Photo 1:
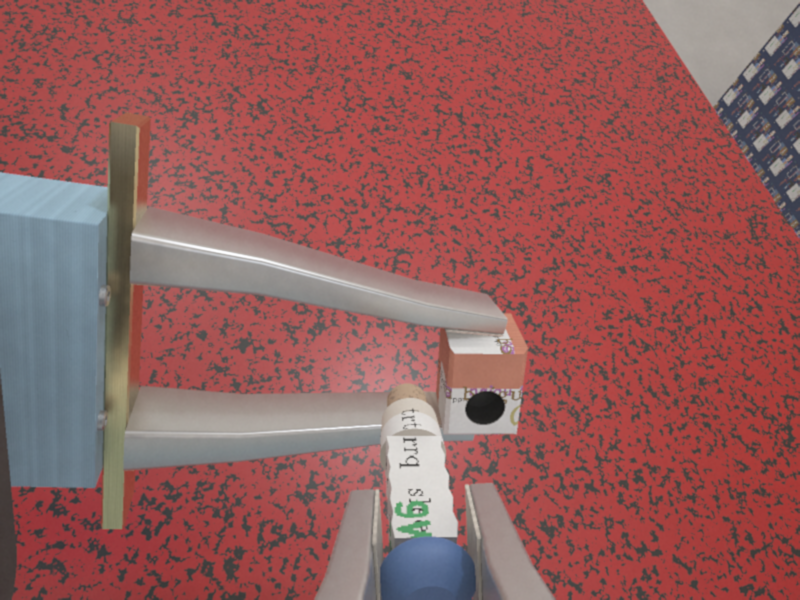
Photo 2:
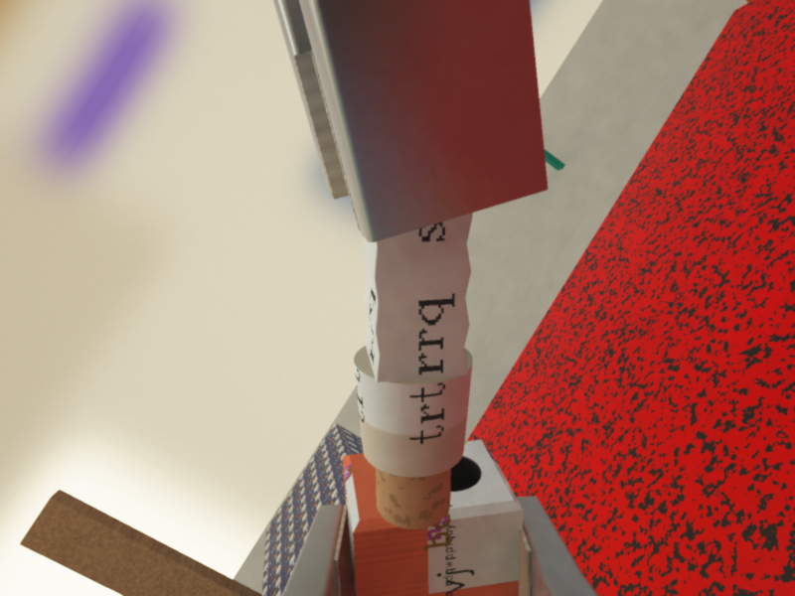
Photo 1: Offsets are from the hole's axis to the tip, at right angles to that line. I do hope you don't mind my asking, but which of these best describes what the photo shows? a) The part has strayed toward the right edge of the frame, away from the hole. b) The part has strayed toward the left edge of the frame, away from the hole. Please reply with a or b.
b
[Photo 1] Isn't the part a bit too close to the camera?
Yes
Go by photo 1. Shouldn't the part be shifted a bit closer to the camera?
No
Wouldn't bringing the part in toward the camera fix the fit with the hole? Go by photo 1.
No
